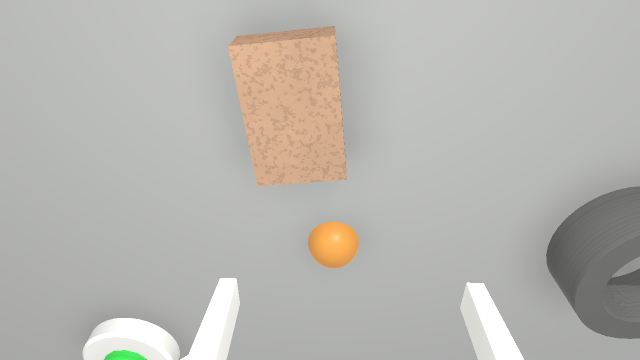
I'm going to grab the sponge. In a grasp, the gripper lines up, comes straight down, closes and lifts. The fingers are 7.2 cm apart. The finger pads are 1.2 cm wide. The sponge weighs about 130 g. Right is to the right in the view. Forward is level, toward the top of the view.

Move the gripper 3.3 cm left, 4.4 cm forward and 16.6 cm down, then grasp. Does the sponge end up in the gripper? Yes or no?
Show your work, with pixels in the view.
Open fingertips: (228, 36) and (345, 38)
Their height above the table: 1.1 cm
Way in: clear.
The fingers overlap it by 1.6 cm from their tips.
Width at the pads: 6.2 cm
Once gripped, the pads press on it head-on.
Weight: about 130 g
Center of mass: (294, 110), 4.7 cm horizontally from the middle of where it's gripped
The pads can hold that.
Answer: Yes

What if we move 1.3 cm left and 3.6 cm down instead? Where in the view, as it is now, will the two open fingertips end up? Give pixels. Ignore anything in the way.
(222, 223) and (404, 226)

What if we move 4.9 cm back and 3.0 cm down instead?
(262, 321) and (424, 324)
